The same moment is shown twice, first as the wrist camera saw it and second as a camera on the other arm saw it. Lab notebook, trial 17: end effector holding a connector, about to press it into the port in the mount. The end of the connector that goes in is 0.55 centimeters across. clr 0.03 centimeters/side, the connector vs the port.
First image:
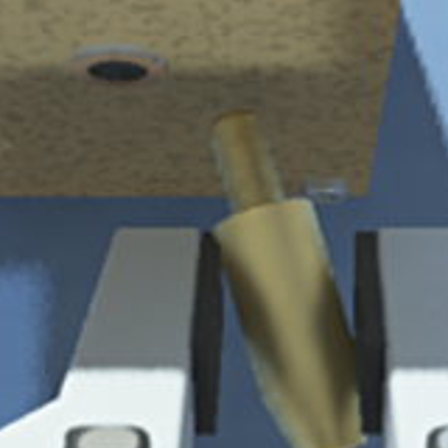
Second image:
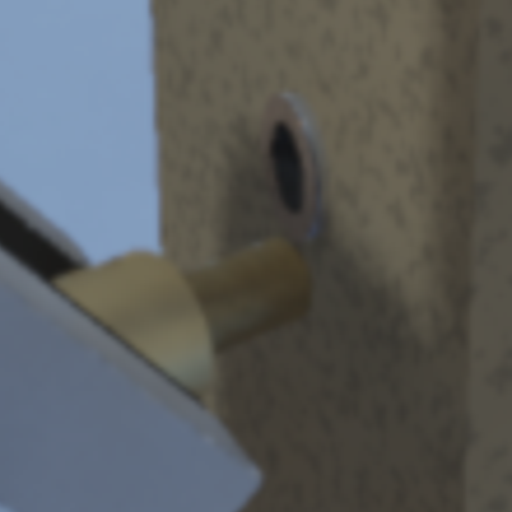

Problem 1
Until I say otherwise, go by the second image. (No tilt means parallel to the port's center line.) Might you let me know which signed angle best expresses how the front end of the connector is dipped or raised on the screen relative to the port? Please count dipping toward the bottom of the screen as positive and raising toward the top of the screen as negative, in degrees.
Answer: -9°

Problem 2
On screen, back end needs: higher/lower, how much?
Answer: Higher, 9°

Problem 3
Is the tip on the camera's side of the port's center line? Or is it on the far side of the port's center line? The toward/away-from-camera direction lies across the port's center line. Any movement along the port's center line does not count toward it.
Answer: Camera's side

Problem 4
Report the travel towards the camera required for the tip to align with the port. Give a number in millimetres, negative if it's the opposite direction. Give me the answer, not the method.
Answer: -9.3

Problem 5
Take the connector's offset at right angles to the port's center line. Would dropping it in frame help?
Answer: No

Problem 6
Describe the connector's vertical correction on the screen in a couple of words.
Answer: Move it up

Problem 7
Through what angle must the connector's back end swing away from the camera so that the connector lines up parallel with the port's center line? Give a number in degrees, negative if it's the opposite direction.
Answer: +14

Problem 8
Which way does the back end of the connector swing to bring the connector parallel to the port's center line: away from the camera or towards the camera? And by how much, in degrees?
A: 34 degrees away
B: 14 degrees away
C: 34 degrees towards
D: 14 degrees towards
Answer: B

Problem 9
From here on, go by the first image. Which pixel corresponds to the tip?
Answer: (231, 117)

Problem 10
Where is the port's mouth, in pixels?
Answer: (117, 71)

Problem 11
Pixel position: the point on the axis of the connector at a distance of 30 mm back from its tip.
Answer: (316, 398)

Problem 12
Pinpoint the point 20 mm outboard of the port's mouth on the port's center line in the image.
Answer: (113, 263)

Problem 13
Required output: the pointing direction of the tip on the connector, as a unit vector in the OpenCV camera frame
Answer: [-0.28, -0.95, 0.16]

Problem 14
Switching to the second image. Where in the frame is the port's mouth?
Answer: (288, 168)

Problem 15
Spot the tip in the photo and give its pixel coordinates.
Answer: (295, 274)

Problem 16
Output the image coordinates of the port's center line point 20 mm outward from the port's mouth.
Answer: (10, 214)

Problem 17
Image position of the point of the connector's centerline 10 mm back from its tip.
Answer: (175, 323)

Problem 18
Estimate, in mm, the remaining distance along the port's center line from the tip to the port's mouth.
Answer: 4.3 mm

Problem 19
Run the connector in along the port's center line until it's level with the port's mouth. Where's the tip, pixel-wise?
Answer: (353, 264)

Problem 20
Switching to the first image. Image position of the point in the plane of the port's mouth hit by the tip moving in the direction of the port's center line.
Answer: (231, 77)

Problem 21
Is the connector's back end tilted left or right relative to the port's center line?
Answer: Right

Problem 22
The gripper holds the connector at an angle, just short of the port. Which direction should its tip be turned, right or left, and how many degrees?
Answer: Right, 17 degrees
